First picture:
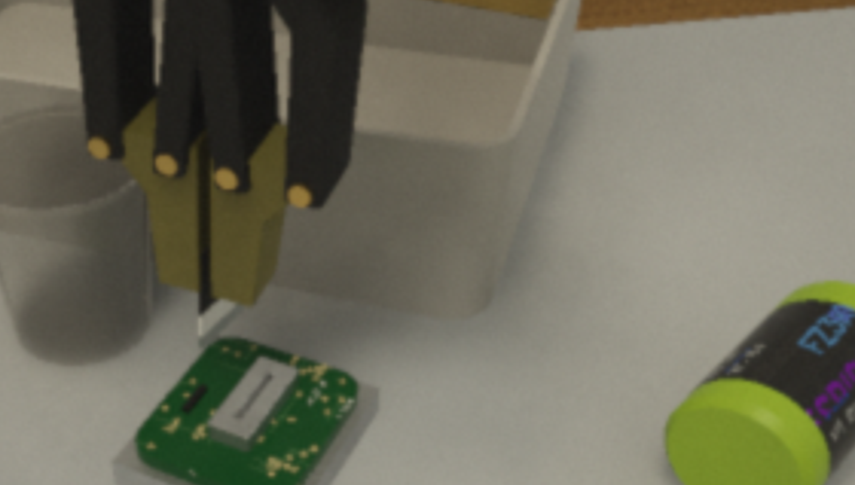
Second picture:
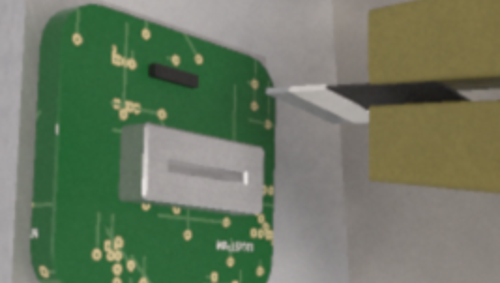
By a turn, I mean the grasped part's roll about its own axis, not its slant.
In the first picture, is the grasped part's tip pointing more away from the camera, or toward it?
away
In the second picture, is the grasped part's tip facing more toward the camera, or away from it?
away
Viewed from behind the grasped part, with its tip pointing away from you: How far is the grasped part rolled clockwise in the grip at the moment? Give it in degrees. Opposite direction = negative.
12
